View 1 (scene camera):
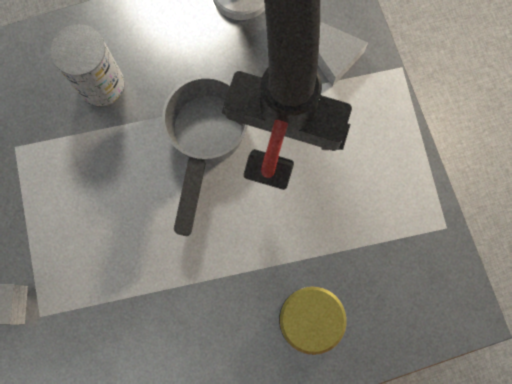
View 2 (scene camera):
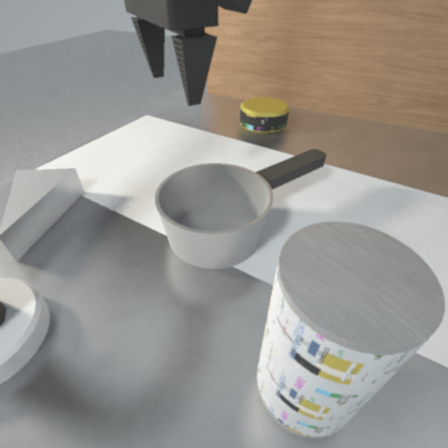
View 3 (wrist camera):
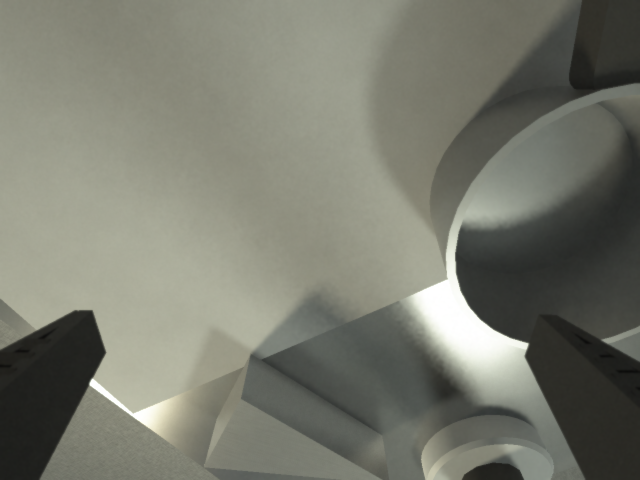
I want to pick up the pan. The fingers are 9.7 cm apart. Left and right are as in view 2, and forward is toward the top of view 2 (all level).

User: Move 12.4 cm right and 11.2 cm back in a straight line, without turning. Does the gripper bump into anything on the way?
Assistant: No.
